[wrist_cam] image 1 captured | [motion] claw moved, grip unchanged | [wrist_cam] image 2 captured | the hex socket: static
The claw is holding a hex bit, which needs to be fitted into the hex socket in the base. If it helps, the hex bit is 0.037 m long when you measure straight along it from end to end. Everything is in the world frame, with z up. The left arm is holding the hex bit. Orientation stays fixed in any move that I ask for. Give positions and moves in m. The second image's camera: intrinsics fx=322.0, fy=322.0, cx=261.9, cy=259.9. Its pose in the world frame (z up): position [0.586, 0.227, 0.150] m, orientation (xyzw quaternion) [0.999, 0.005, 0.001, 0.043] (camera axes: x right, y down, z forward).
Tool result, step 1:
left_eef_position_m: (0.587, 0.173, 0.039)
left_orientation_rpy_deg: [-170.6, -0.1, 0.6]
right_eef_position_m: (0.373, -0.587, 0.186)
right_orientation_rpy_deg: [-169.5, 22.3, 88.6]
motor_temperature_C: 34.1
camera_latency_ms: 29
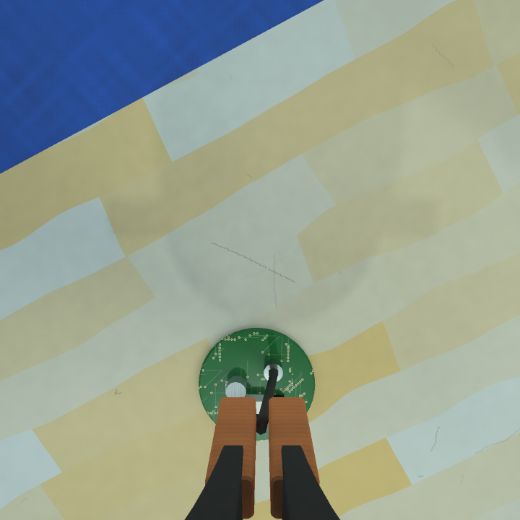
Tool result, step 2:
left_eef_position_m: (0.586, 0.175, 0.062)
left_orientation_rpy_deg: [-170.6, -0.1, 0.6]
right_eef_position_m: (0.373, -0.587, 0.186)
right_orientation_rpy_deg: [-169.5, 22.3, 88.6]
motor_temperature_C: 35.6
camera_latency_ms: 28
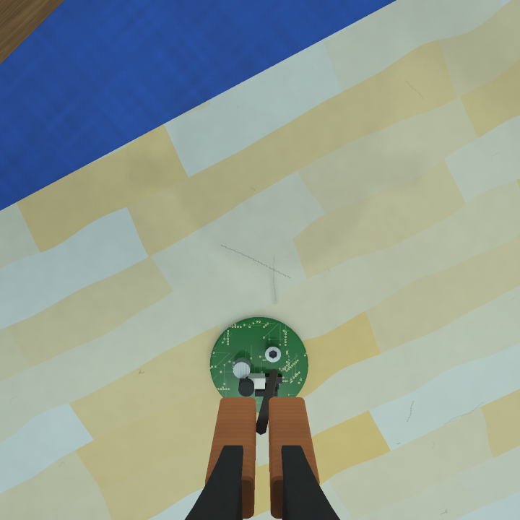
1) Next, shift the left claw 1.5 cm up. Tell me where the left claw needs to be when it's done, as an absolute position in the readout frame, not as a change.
(0.586, 0.175, 0.077)
